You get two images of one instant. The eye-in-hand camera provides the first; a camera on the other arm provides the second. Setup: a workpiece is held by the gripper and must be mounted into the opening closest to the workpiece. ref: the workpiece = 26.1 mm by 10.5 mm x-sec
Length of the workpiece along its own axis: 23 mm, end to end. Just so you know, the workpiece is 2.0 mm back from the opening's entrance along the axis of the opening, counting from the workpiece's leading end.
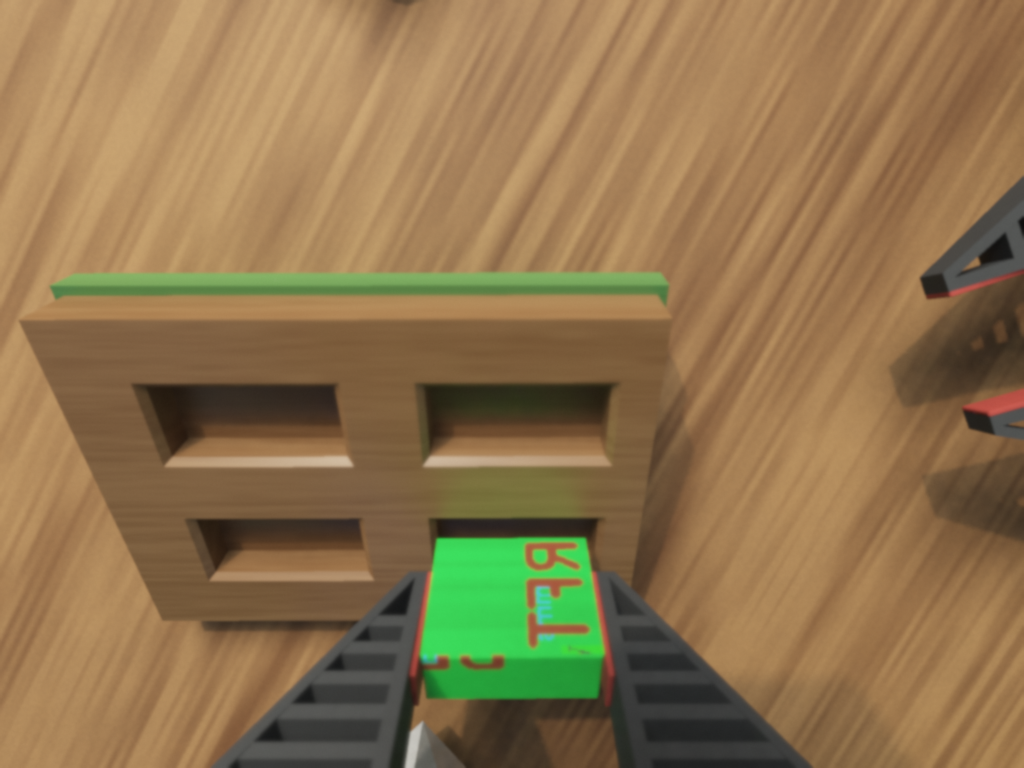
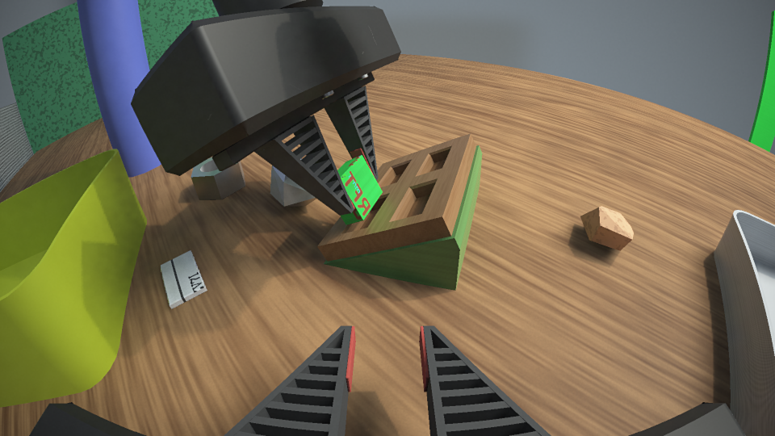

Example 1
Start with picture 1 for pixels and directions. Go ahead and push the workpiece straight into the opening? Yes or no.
Yes. It's lined up and straight, so guide it straight in.
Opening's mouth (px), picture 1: (517, 550)
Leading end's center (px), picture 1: (511, 558)
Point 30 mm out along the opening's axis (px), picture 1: (519, 714)
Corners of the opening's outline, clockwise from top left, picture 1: (435, 522), (599, 522), (593, 575), (440, 576)
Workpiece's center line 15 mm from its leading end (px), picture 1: (512, 631)
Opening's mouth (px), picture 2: (366, 212)
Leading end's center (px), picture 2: (365, 208)
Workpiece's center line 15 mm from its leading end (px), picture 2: (350, 183)
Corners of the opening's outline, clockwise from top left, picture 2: (366, 200), (387, 194), (366, 226), (343, 232)
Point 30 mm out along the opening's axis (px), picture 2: (336, 160)
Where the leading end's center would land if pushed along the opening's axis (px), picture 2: (367, 211)
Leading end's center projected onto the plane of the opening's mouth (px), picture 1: (511, 550)
